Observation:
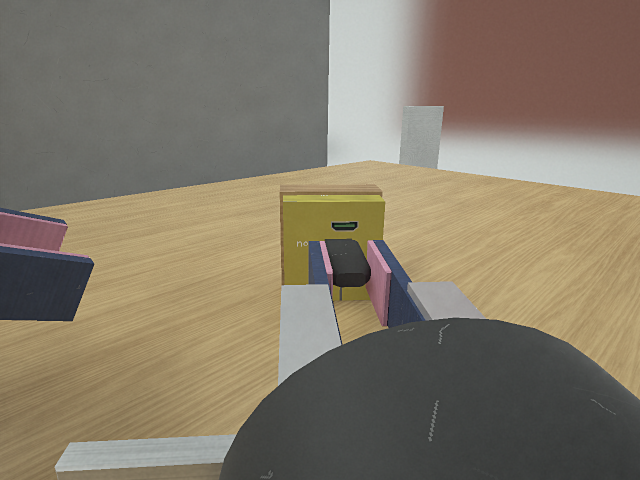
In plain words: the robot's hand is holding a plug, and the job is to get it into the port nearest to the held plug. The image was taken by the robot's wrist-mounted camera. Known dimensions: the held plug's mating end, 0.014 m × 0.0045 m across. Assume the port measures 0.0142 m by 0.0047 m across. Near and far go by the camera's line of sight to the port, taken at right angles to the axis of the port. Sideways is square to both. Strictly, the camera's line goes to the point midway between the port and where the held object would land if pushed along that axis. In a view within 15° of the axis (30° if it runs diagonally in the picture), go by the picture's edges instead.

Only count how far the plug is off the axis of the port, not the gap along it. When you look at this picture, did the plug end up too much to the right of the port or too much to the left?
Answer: left
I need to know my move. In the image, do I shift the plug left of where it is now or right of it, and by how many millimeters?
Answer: Right of it, 6 mm
